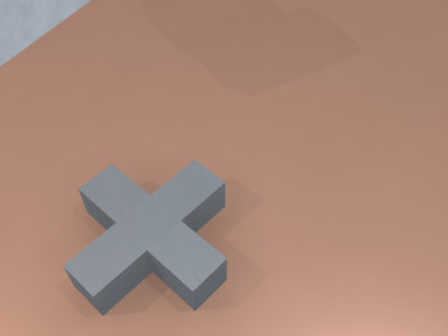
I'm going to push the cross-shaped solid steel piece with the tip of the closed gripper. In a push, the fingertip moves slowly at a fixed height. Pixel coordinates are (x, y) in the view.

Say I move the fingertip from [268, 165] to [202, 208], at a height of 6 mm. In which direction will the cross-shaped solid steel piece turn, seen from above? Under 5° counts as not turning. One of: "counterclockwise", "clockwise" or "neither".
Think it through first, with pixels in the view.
In the view, it goes mostly left.
The center of mass is at [151, 233]. Projected to the push's height, it's at [152, 239].
The push's line passes through the center of mass.
Pushing left, through the center of mass, slides it with almost no turn.
Answer: neither
